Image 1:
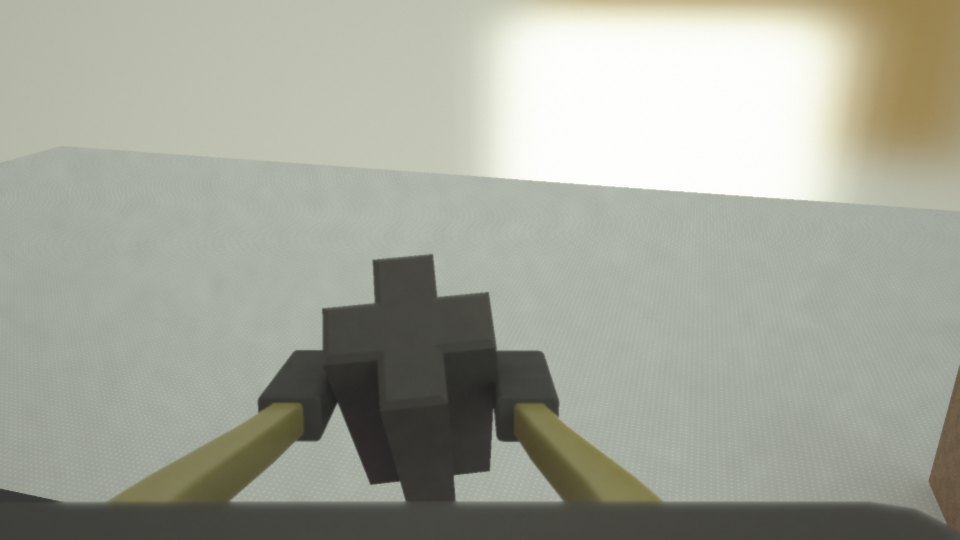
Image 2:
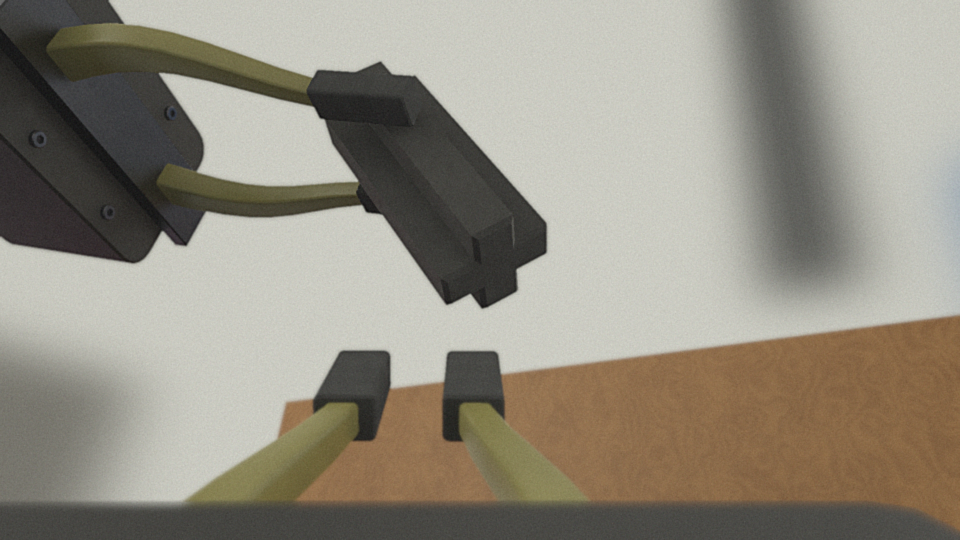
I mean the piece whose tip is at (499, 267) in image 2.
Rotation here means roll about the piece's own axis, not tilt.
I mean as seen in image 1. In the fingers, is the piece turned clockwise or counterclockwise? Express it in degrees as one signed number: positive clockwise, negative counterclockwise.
-6

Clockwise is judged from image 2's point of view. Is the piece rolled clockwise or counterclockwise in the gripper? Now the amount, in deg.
Clockwise, 6 degrees

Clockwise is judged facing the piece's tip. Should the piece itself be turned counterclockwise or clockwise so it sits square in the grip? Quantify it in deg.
Counterclockwise, 6 degrees

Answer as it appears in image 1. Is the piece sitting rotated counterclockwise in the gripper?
Yes
